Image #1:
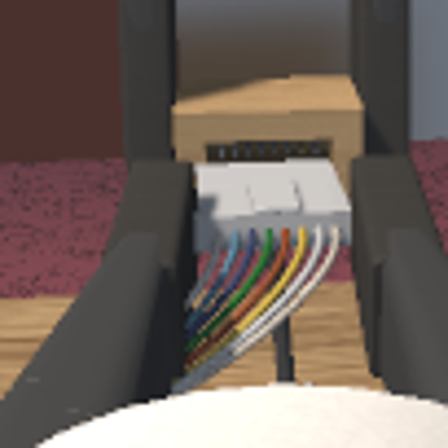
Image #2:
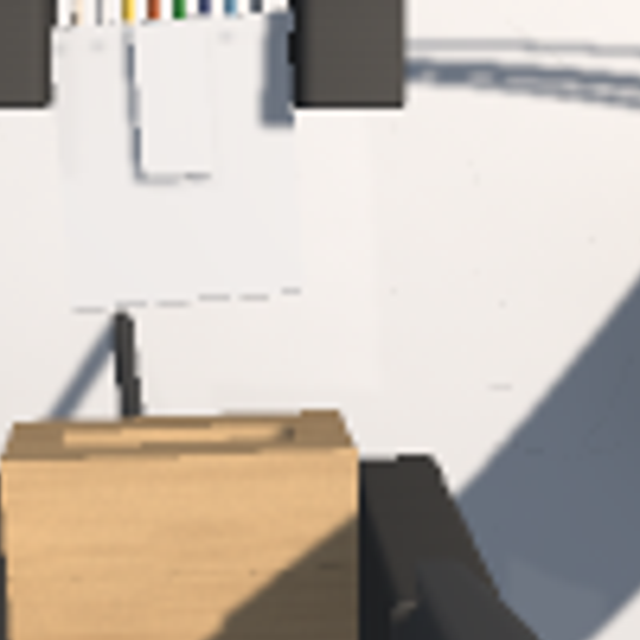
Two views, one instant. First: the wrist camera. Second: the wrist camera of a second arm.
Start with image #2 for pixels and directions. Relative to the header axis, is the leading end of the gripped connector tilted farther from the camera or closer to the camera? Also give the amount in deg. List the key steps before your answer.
If it were straight, the gripped connector would be seen about 81° from end-on
It's seen about 79° from end-on
Its tail end leans 81 - 79 = 2° closer to the camera, so its leading end points farther from the camera
Answer: farther, 2°
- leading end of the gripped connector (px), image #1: (263, 175)
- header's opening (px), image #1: (269, 155)
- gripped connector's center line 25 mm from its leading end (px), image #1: (275, 225)
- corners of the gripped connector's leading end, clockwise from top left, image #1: (196, 164), (328, 159), (329, 186), (197, 191)
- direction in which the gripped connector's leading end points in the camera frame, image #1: [-0.15, -0.18, 0.97]
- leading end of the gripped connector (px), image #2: (188, 298)
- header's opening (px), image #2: (177, 435)
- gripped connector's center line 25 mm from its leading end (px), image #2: (169, 48)
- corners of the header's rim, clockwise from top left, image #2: (63, 432), (290, 424), (294, 437), (59, 445)
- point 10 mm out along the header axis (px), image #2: (173, 339)
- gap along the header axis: 14.4 mm
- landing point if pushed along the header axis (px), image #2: (193, 437)
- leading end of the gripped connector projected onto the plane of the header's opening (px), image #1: (260, 149)
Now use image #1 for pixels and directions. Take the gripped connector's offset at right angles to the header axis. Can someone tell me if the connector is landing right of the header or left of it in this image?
It's landing left of it.
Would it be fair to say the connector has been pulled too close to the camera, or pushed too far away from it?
pulled
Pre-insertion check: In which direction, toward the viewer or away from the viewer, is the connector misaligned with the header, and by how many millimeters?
Toward the viewer, 1.4 mm
